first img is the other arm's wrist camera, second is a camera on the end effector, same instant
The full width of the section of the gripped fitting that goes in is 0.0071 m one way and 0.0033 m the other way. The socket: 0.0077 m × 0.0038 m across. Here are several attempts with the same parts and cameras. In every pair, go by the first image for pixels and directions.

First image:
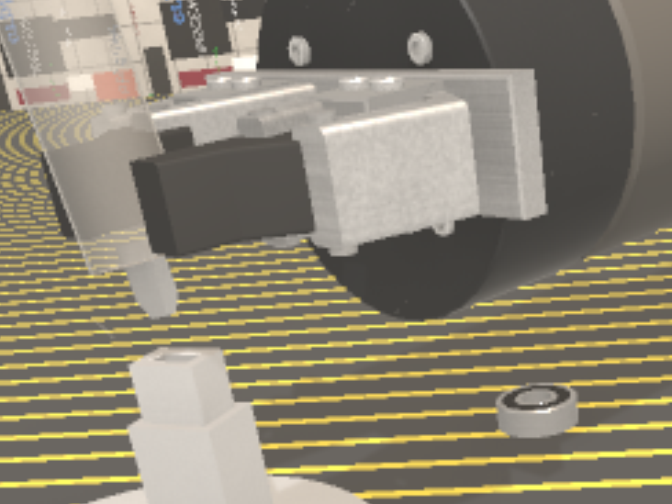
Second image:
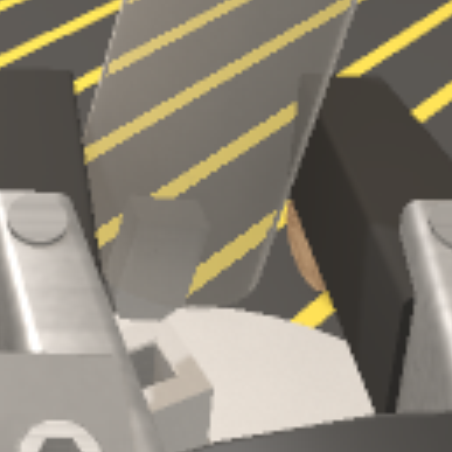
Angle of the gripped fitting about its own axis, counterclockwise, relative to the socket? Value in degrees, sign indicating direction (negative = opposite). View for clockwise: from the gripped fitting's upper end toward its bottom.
-15
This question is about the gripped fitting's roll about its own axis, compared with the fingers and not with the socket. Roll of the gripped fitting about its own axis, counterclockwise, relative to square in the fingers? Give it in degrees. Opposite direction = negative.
8
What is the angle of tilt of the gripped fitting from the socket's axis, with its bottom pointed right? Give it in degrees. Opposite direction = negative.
6
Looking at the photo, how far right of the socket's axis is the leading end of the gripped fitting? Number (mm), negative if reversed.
-0.2

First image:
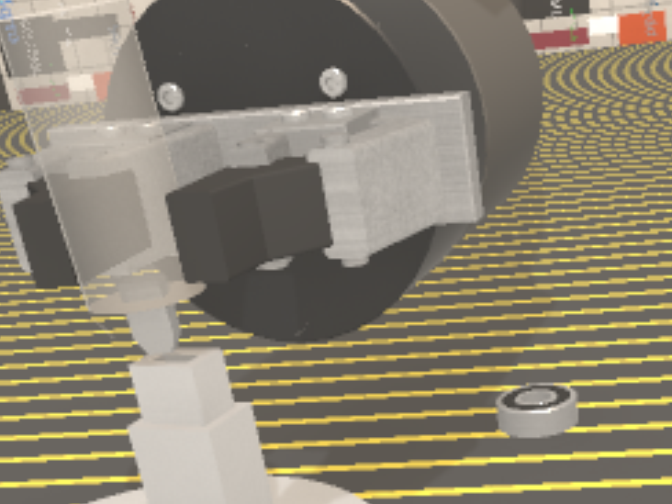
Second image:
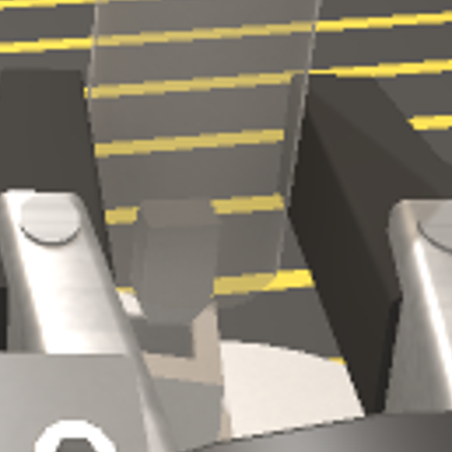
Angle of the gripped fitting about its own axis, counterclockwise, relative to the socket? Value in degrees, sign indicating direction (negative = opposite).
14
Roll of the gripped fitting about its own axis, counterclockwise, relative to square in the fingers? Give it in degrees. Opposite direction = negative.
7
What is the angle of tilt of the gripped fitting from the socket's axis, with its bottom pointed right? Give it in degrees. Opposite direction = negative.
2
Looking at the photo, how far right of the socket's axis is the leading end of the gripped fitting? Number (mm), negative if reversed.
-1.8

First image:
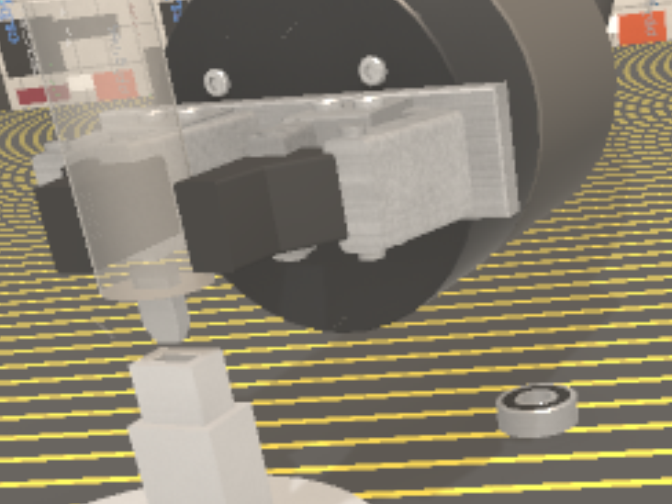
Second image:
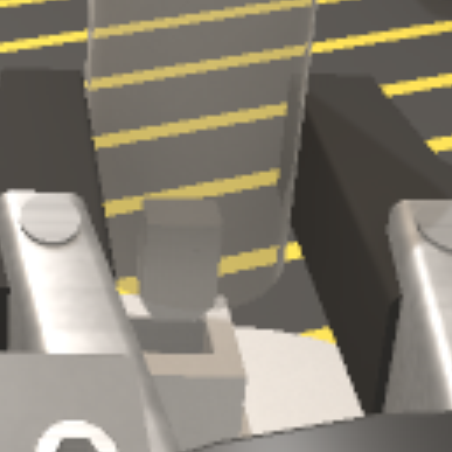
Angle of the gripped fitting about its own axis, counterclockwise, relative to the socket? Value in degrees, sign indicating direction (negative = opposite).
0
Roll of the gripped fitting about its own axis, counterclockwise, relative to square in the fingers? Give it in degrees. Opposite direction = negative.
0
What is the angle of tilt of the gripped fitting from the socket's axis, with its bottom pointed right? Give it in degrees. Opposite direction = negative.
0
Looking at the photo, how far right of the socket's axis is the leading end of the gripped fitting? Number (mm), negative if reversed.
0.0
